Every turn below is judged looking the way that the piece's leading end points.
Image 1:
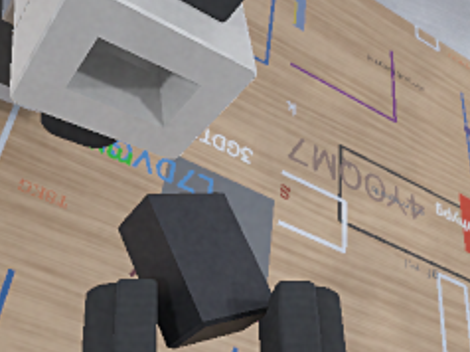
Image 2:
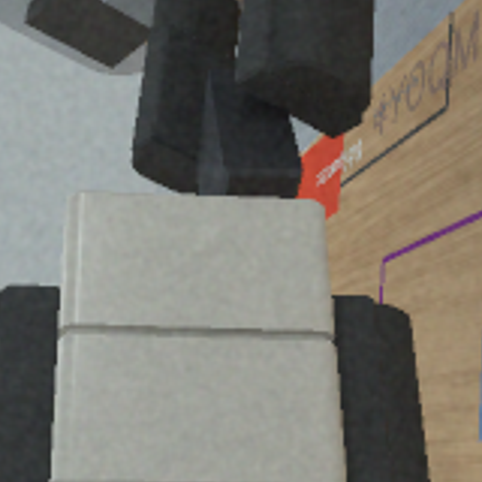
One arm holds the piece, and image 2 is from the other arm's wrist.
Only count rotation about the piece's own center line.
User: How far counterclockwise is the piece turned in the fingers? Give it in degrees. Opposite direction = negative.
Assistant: -34
